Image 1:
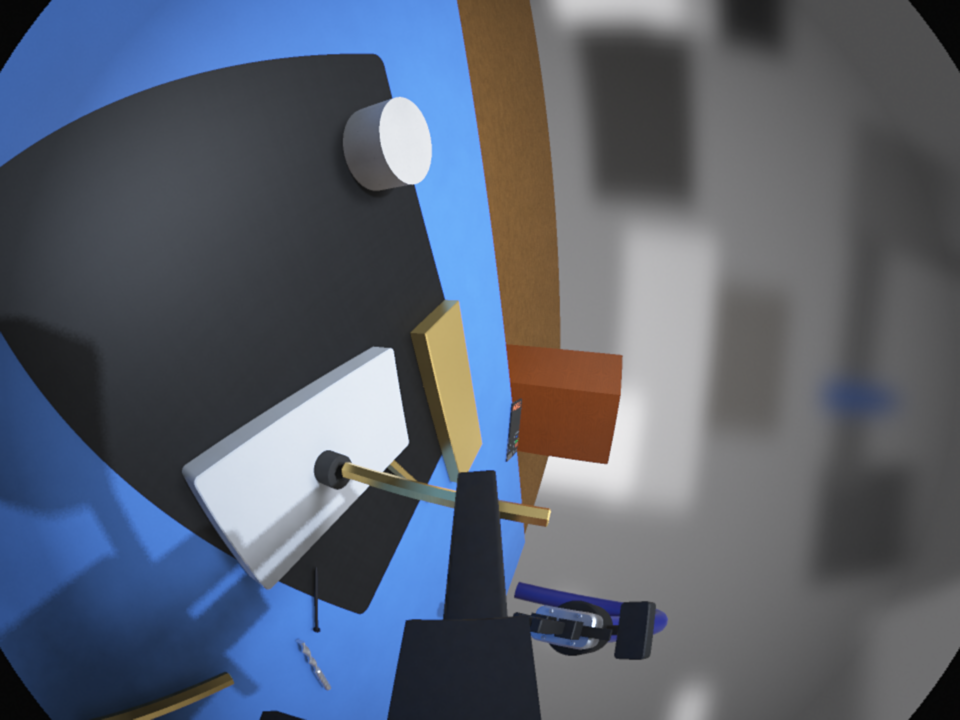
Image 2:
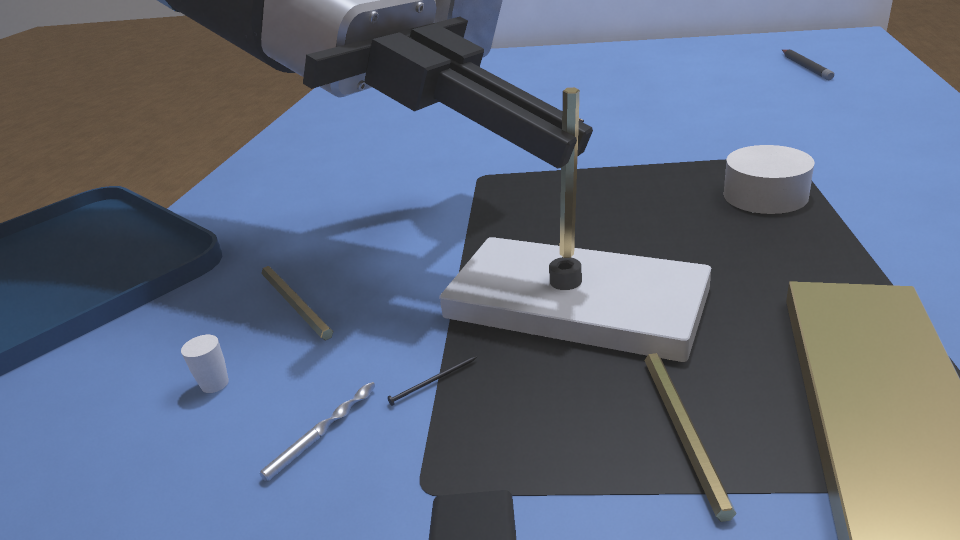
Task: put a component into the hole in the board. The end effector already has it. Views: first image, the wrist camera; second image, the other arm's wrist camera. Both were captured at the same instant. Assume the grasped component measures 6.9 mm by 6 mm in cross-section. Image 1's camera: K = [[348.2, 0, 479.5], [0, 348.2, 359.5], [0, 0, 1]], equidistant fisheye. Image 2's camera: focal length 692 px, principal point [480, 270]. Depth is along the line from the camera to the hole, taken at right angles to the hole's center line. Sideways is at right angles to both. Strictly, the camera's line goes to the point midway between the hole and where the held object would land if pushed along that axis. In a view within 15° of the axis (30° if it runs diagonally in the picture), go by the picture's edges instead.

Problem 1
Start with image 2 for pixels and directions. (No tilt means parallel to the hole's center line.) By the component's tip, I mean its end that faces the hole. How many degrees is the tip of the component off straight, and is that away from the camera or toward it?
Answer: 4°, away from the camera
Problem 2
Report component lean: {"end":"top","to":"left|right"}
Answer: {"end":"top","to":"right"}
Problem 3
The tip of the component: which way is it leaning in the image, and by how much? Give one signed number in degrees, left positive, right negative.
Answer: 3°
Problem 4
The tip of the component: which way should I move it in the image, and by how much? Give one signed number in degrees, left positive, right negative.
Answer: -3°
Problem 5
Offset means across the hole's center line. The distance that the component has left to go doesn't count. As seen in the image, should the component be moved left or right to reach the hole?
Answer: Left
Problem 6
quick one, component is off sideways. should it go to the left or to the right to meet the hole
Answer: to the left
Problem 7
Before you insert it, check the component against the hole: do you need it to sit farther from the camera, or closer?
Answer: Closer
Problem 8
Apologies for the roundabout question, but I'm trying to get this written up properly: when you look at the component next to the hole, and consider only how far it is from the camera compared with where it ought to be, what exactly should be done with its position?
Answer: Move it closer to the camera
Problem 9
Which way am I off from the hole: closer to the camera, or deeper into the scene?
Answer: Deeper into the scene.
